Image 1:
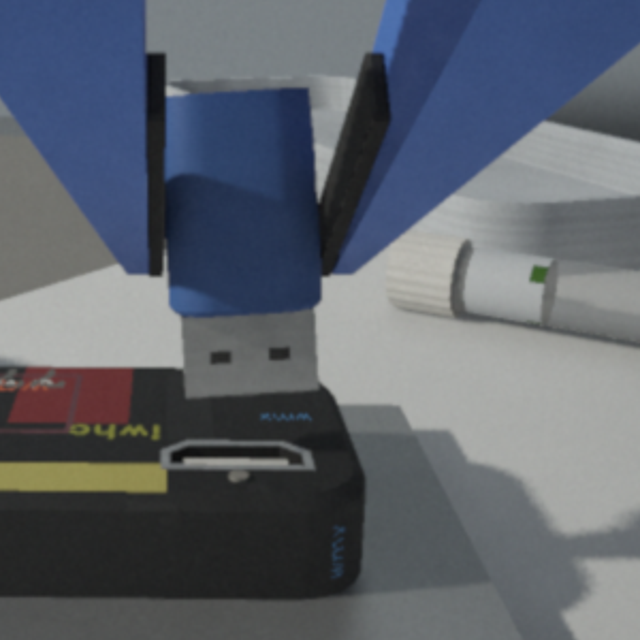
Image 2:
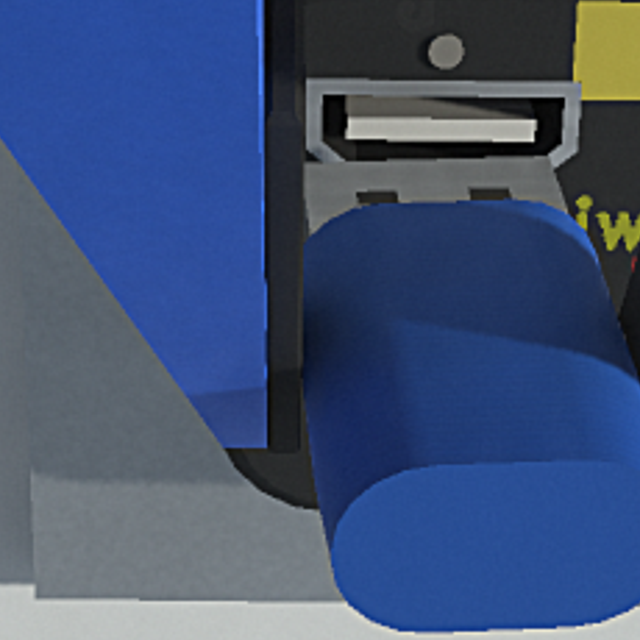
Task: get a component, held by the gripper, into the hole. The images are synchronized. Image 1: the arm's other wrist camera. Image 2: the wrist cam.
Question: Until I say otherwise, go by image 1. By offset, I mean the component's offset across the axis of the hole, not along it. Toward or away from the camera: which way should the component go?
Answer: Toward the camera
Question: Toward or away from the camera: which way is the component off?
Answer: Away from the camera
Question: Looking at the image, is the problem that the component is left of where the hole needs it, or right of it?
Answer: It's right of it.
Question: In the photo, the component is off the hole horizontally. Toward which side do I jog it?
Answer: The left side
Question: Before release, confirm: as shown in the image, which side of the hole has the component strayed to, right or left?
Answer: Right
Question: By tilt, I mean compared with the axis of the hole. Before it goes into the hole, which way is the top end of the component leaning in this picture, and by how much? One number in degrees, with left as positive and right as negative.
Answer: 4.7°
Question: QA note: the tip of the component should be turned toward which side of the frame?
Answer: Left
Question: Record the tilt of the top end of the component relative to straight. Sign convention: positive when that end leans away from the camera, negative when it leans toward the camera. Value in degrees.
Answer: 8.6°
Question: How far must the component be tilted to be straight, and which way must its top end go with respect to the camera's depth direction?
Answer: 8.6 degrees, top end toward the camera
